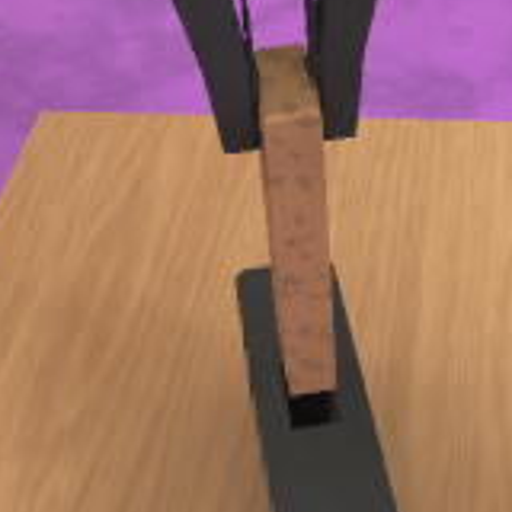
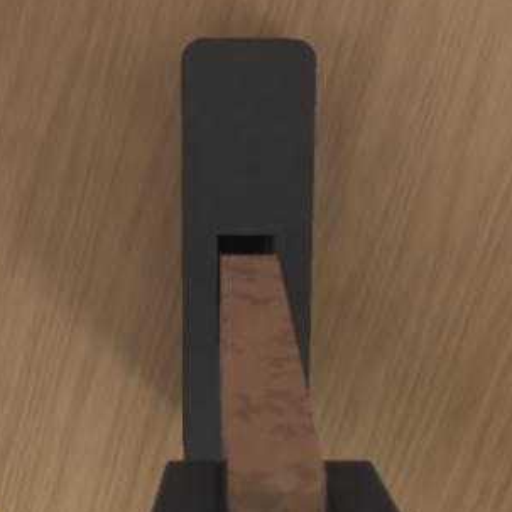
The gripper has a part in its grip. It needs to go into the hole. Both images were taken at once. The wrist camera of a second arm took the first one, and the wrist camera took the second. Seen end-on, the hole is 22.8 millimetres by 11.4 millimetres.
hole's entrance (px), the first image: [309, 391]
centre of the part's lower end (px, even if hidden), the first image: [306, 359]
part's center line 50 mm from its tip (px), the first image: [292, 187]
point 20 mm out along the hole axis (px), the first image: [303, 327]
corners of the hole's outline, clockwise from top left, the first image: [279, 363], [325, 356], [340, 421], [291, 429]
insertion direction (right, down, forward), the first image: [0.06, 0.65, 0.75]
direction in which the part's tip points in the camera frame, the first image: [0.05, 0.59, 0.81]
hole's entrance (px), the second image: [245, 290]
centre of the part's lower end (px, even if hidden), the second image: [247, 308]
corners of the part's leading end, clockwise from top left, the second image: [225, 258], [271, 258], [269, 356], [224, 356]
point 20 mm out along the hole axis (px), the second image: [249, 321]
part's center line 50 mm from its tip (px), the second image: [262, 448]
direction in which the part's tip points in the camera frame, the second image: [0.00, -0.27, 0.96]
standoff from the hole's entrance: 11 mm
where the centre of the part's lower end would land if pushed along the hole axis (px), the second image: [245, 292]
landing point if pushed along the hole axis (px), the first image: [309, 393]

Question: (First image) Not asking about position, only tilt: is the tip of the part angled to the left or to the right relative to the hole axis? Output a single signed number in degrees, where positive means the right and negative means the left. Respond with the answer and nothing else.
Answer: 0

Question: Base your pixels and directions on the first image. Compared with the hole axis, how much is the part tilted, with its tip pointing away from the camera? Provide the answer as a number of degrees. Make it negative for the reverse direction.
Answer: 5

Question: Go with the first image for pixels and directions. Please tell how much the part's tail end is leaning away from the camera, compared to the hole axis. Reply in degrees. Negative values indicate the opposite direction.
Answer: -5

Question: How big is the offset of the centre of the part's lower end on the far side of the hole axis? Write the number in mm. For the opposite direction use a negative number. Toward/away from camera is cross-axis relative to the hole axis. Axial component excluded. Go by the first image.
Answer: 0

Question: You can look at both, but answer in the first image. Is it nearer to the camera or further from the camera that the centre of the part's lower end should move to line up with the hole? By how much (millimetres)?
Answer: 0 mm
